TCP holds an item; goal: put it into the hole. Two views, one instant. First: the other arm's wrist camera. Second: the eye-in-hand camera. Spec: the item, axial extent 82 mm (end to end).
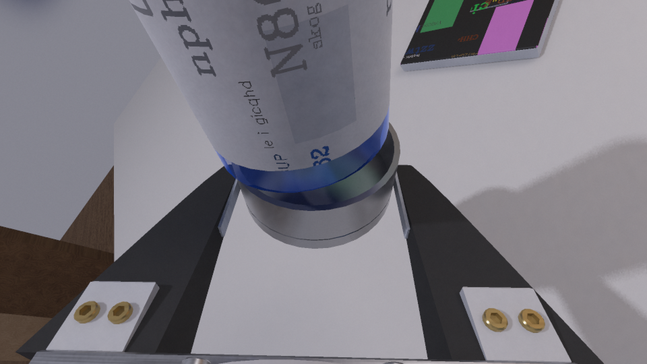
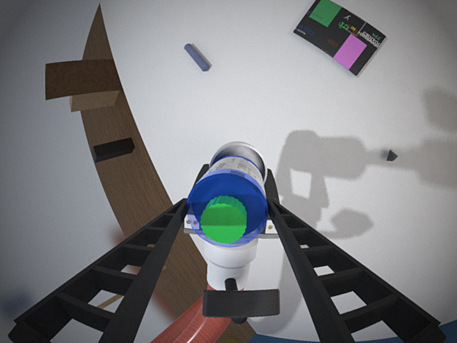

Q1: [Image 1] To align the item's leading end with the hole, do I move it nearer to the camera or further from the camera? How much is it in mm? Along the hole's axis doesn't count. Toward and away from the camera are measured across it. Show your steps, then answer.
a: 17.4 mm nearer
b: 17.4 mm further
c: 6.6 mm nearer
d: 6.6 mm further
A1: Image 1: leading end at (303, 130), hole at (315, 142)
Image 2: leading end at (234, 182), hole at (238, 172)
Let g be the gap along the axis, d the offset away from image 1's camera, and s the offset to the right in image 1
s ≈ -3.9 mm
In image 1 it looks 4.1 mm out along the axis: 0.75 g + 0.67 d + 0.02 s = 4.1
In image 2 it looks 8.5 mm out along the axis: 0.25 g - 0.95 d + 0.17 s = 8.5
Solving: g = 11.5 mm, d = -6.6 mm
=> d
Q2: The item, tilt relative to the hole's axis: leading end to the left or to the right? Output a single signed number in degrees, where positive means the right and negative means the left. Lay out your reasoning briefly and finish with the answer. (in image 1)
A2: Leading end at (303, 130)
30 mm back along its center line: (279, 37)
If it were straight, that would be at (293, 35)
The difference has a component of 14.2 px to the left
At about 4.06 px/mm, that's 14.2 / 4.06 = 3.5 mm
Its tail end leans asin(3.5 / 30) = 7° that way, so its leading end points to the right
=> 7
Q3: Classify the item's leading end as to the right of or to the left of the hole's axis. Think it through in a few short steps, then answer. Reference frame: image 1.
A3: Leading end at (303, 130), hole at (315, 142)
Gap along the axis ≈ 11.4 mm
Pushed straight in, it lands at (305, 155)
Its miss has a component of 10.8 px to the left
Scale that way ≈ 2.8 px/mm
Offset = 10.8 / 2.8 = 3.9 mm
=> Left
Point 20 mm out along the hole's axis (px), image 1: (312, 94)
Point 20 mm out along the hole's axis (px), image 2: (239, 178)
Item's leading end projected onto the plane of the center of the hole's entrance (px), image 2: (234, 179)
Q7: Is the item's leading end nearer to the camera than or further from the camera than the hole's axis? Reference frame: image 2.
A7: Further
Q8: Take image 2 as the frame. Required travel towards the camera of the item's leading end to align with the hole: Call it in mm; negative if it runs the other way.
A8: 6.0
